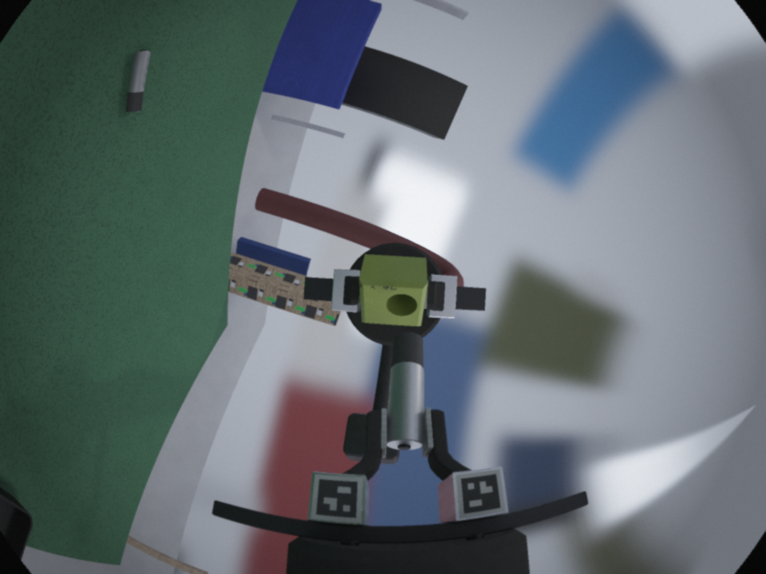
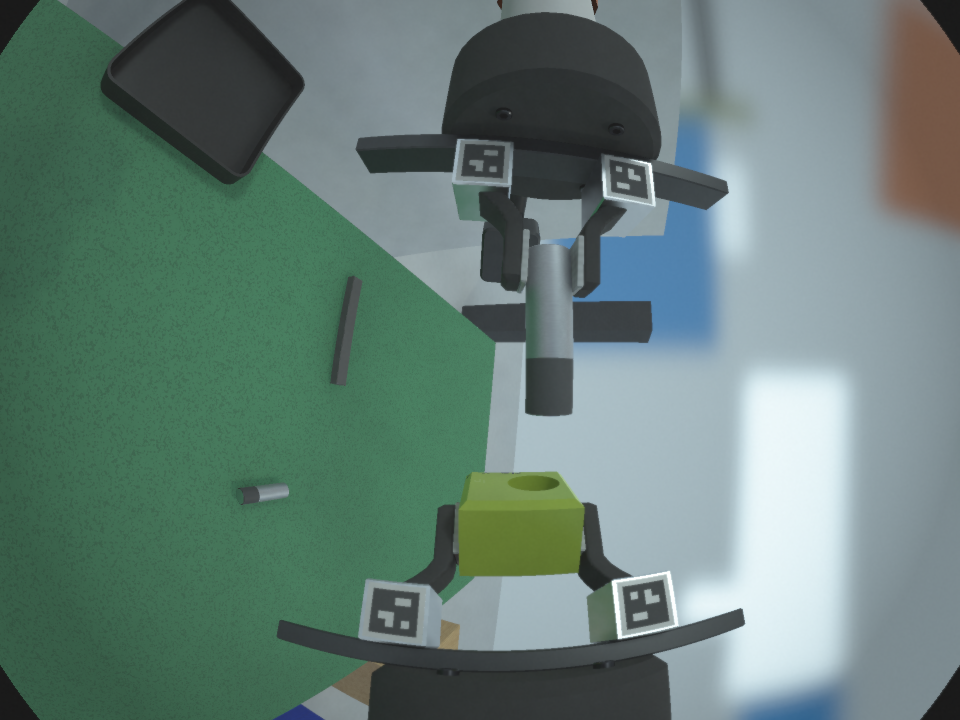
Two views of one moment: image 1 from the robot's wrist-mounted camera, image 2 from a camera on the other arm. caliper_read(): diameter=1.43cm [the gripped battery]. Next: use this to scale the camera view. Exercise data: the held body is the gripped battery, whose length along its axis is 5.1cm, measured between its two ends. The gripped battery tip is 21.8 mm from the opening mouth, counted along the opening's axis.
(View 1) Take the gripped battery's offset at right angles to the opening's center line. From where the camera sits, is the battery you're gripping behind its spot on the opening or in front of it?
Behind
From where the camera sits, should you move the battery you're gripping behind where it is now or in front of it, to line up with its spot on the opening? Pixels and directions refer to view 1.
In front
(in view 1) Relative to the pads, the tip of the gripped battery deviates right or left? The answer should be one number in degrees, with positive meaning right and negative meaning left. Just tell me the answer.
4
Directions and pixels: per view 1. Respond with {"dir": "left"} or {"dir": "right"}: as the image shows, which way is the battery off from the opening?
{"dir": "right"}
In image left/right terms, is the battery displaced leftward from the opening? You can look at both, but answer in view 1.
No
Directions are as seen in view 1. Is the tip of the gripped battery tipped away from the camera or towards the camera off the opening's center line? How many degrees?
0°
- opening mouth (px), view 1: [401, 305]
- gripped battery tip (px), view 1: [408, 341]
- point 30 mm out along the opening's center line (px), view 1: [399, 353]
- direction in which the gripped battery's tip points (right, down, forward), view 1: [0.08, -0.66, 0.75]
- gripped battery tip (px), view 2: [548, 413]
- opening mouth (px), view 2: [533, 482]
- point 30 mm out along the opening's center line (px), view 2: [535, 386]
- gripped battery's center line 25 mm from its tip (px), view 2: [549, 330]
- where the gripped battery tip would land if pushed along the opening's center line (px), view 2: [546, 483]
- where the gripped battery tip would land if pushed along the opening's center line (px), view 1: [409, 307]
